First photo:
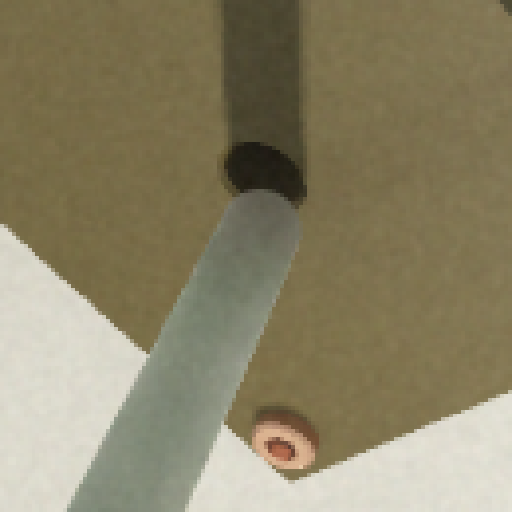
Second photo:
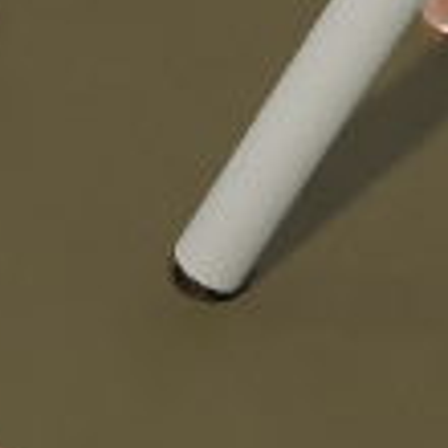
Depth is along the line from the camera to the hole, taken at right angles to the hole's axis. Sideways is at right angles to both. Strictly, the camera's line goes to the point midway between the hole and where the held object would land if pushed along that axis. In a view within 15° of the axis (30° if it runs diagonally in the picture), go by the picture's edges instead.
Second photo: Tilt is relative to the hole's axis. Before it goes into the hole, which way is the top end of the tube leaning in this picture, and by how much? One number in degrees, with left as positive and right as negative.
-22°
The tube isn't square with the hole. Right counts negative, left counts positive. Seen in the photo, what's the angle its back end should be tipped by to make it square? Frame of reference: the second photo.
22°
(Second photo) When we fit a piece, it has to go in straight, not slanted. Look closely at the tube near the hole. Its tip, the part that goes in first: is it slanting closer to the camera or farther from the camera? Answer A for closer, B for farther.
A
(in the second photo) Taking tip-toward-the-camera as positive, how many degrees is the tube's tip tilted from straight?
16 degrees
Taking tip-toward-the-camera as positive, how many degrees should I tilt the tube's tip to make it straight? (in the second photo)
-16 degrees
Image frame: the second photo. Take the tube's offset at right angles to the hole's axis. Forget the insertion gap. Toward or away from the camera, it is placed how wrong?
Too much toward the camera
